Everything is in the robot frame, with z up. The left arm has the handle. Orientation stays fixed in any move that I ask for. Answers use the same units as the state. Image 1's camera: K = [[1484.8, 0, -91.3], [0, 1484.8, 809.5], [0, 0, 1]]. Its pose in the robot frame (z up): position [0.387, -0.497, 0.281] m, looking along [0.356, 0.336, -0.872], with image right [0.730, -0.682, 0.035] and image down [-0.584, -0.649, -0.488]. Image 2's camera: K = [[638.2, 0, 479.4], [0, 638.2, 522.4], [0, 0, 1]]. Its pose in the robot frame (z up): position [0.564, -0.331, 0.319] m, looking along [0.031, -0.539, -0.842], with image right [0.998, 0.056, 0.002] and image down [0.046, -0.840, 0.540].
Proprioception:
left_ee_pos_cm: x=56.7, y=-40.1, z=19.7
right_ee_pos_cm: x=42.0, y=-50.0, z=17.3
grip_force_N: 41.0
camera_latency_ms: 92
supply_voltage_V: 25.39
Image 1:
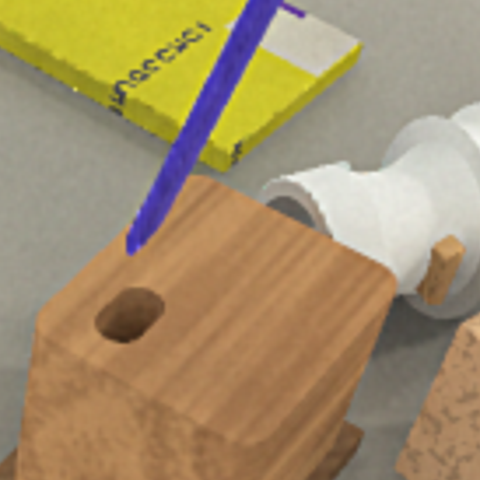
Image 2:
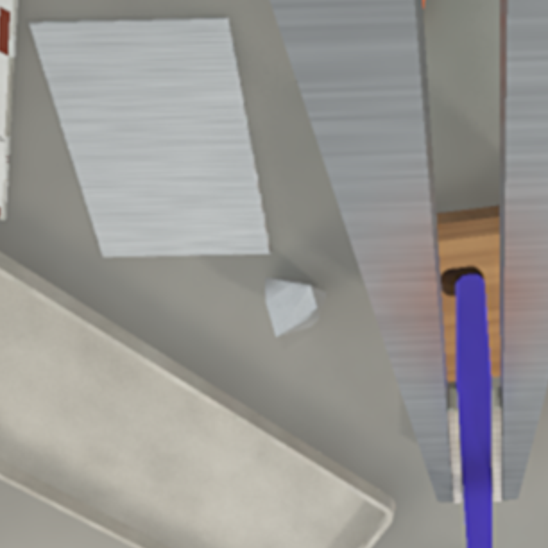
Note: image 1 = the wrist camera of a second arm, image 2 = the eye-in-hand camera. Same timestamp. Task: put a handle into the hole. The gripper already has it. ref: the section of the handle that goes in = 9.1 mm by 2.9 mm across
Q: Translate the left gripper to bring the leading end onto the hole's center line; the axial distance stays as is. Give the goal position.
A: x=56.4, y=-40.5, z=19.7
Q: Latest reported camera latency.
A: 92 ms
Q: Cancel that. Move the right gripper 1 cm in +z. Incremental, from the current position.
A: x=0.0, y=0.0, z=1.0
